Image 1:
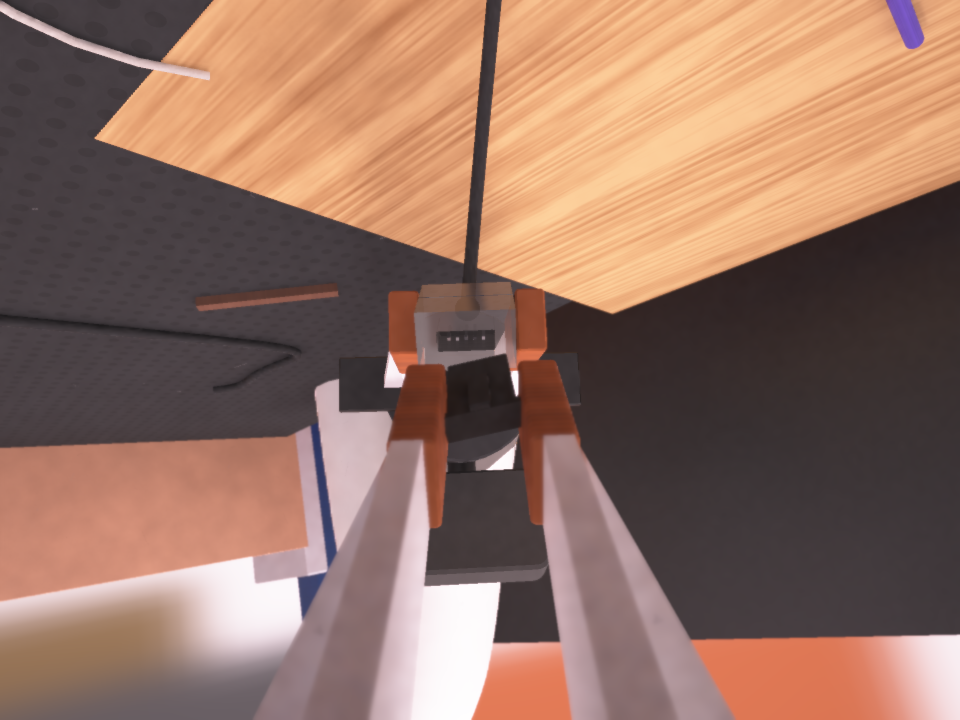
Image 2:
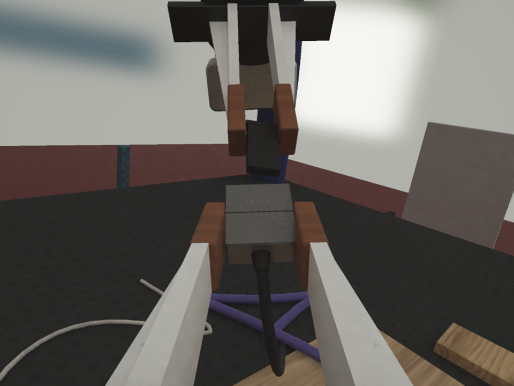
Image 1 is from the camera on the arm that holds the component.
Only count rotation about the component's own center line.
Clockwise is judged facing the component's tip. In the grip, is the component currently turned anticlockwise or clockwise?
clockwise
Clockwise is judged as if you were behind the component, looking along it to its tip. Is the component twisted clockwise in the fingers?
no
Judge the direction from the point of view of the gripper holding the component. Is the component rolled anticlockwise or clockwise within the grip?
anticlockwise
